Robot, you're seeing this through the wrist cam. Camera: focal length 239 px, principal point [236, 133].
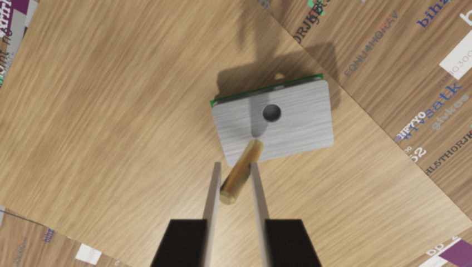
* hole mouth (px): [271, 113]
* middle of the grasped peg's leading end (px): [257, 144]
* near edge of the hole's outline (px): [269, 104]
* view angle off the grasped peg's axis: 47°
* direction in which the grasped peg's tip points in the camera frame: [0.43, -0.60, 0.68]
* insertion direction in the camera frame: [0.00, -0.37, 0.93]
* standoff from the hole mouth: 0.0059 m
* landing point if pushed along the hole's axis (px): [256, 140]

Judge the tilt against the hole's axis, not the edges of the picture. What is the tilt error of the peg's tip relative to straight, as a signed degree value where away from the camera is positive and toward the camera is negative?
-10°

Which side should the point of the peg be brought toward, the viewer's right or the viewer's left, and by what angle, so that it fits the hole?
The viewer's left, 30°

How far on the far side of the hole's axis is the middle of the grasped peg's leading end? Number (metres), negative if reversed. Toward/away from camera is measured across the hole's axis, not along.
0.0188

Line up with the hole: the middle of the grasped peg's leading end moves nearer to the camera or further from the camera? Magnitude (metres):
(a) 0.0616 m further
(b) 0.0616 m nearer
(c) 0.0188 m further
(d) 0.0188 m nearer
d

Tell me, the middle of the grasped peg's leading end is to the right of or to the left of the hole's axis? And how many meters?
0.0175 m left
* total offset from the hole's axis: 0.0257 m
